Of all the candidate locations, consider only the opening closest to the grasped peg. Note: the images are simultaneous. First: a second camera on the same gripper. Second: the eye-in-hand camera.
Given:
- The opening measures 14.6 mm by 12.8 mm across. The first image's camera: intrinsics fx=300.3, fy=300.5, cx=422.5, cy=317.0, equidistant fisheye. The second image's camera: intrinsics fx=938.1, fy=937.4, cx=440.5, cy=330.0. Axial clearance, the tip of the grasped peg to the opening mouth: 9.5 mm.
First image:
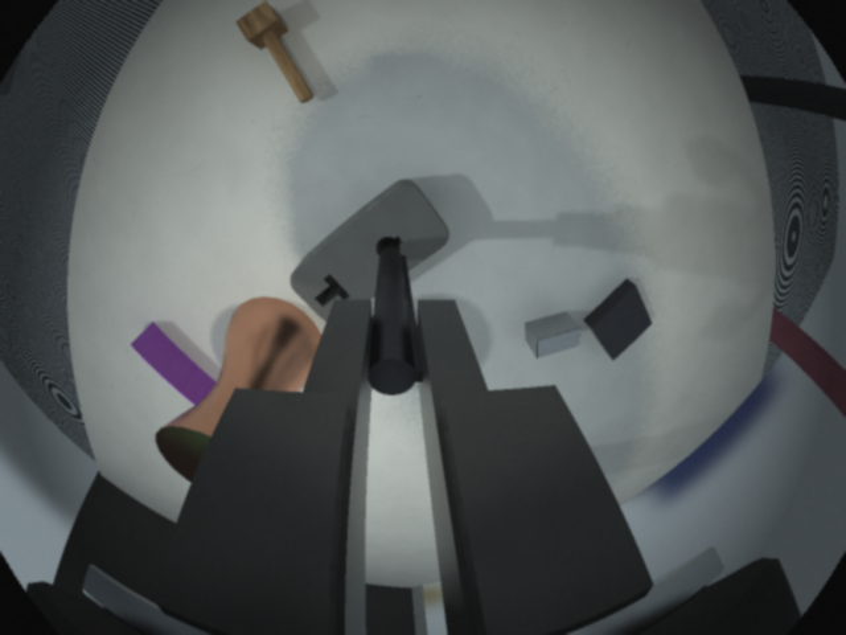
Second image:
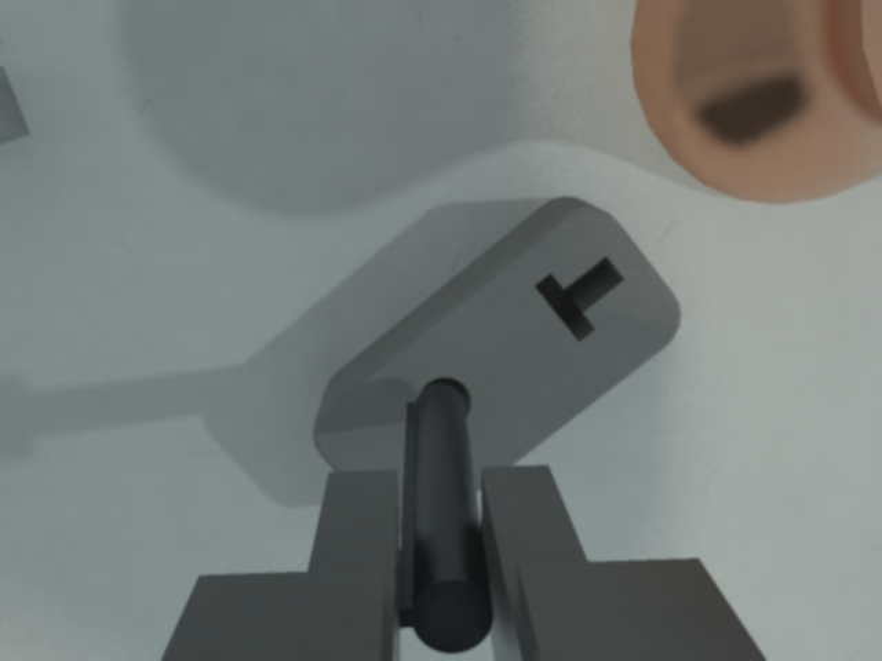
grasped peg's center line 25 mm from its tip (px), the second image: [442, 447]
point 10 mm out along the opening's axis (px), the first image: [387, 254]
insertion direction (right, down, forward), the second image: [-0.03, -0.22, 0.98]

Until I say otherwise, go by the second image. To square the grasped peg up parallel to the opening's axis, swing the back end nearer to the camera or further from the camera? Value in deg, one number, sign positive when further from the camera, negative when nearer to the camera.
-1

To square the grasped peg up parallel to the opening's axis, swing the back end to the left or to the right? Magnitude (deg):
1 degree right

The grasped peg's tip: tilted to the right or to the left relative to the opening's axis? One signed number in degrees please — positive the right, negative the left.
1
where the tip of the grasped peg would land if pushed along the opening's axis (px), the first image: [390, 252]
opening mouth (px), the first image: [388, 248]
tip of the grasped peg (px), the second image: [439, 407]
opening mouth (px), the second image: [444, 403]
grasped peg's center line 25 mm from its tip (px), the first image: [390, 276]
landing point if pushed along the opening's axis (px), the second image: [438, 395]
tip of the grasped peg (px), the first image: [390, 257]

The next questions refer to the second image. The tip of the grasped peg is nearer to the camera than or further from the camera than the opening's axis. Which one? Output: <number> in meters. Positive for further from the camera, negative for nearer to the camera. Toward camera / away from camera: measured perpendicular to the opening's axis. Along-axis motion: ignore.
-0.0021

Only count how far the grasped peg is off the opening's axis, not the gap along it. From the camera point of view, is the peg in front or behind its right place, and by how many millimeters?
In front, 2.1 mm

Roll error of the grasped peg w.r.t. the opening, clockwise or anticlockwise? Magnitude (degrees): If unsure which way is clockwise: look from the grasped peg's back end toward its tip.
38 degrees clockwise

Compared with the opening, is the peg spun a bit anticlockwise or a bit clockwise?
clockwise

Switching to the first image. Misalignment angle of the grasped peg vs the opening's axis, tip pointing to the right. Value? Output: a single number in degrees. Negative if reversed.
-1
